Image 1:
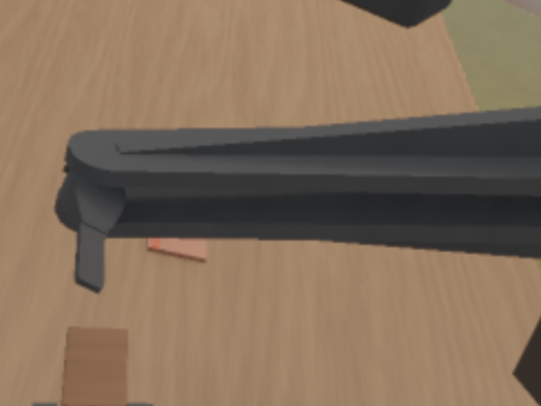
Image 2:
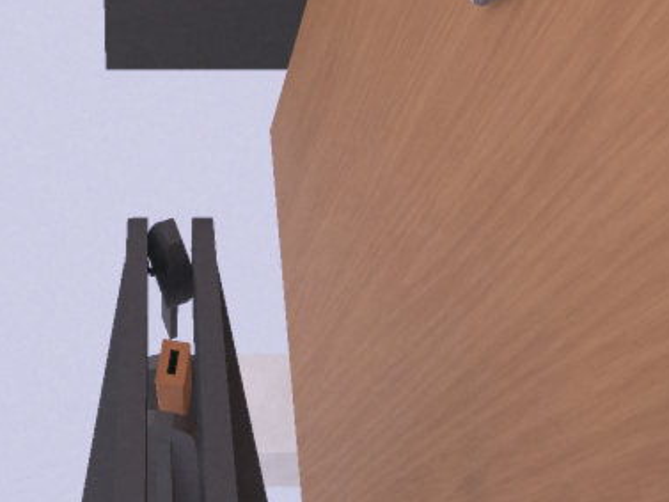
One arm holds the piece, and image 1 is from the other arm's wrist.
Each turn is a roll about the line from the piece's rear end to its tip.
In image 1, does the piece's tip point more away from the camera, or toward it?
toward
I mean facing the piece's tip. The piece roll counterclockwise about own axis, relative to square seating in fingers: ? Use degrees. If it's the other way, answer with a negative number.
-18
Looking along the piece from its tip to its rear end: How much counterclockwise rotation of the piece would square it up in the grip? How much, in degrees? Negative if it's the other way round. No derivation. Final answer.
18
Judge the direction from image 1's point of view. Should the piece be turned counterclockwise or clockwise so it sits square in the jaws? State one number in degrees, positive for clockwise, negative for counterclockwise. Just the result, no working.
-18
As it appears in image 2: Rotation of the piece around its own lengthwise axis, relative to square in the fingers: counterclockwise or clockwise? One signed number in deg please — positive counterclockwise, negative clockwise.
18
